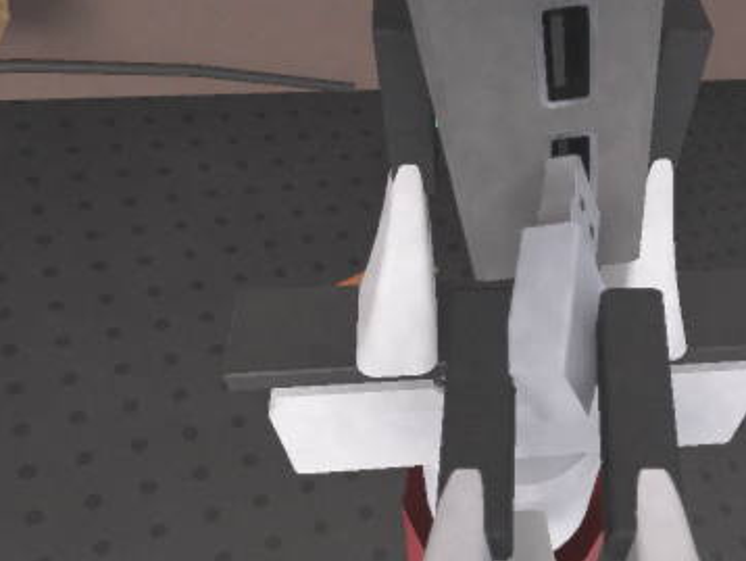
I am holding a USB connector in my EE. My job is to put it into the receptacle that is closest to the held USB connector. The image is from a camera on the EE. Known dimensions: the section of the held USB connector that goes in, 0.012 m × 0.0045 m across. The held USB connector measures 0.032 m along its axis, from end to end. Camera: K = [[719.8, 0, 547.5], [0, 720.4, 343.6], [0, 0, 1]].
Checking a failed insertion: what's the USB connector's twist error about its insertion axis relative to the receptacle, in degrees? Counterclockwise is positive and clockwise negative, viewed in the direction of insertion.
14°
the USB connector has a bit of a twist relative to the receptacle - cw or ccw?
ccw
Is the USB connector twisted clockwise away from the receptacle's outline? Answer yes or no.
No
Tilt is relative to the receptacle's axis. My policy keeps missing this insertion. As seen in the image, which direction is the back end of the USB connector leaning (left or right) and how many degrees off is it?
Left, 13 degrees
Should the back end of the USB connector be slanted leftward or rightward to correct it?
It should be slanted rightward.
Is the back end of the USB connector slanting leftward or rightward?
It slants leftward.
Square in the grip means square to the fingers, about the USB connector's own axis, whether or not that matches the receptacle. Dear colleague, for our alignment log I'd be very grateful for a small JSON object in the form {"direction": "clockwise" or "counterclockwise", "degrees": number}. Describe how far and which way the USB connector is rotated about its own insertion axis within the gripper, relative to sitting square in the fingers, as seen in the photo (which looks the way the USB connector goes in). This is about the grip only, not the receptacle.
{"direction": "counterclockwise", "degrees": 17}
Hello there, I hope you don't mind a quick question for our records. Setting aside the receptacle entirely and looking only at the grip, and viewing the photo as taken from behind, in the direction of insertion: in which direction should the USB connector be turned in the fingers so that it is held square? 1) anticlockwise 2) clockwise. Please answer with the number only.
2
